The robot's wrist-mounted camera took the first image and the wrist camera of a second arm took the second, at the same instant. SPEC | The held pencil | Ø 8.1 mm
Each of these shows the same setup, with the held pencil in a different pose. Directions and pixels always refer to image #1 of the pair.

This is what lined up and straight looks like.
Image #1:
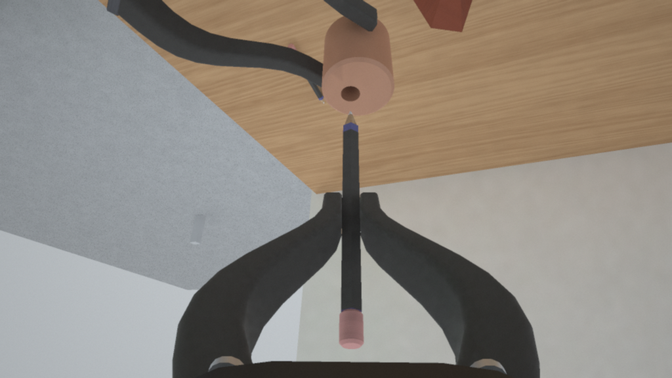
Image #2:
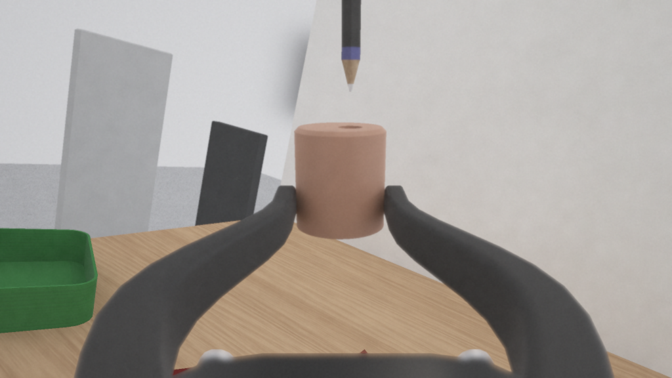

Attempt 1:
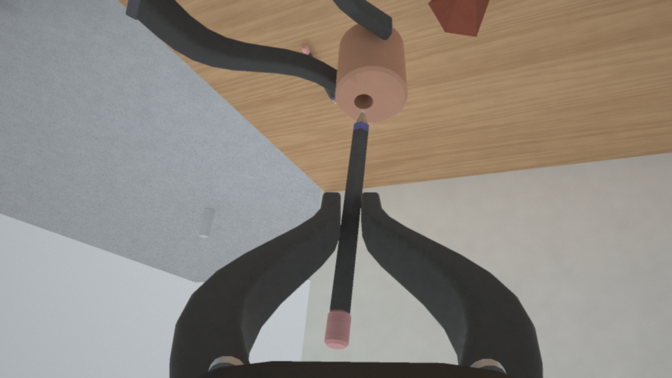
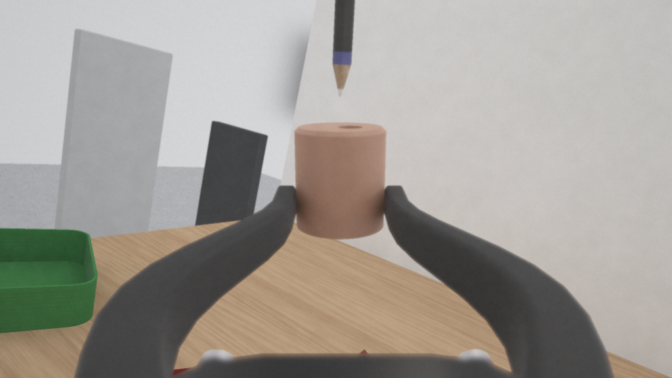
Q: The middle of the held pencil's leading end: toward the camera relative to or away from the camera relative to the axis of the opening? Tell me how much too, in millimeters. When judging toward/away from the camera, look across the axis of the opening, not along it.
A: toward, 4.8 mm
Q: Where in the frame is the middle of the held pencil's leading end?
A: (363, 110)
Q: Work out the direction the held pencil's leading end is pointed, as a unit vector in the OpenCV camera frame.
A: [0.11, -0.79, 0.60]
